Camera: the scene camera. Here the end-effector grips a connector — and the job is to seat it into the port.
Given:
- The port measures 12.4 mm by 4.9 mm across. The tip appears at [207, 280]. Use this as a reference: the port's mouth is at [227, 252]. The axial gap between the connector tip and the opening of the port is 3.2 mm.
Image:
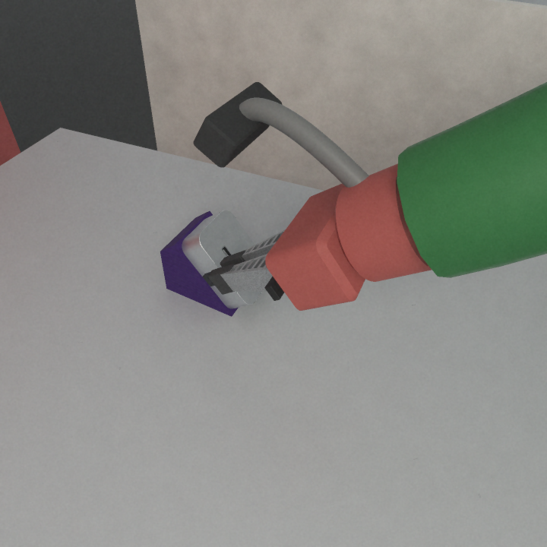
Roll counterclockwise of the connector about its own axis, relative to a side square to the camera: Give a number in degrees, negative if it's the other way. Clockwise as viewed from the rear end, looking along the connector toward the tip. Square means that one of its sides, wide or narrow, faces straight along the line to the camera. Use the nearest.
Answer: 27
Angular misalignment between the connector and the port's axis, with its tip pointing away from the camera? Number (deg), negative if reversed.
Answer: 0
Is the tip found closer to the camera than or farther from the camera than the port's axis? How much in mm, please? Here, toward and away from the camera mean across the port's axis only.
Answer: Closer, 35.8 mm
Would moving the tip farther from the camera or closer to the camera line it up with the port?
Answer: Farther
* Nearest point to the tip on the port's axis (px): [229, 252]
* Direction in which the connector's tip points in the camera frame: [-0.72, 0.20, 0.67]
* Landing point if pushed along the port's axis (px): [205, 280]
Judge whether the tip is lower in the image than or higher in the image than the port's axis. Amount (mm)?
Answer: Lower, 17.9 mm
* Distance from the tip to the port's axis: 40.1 mm
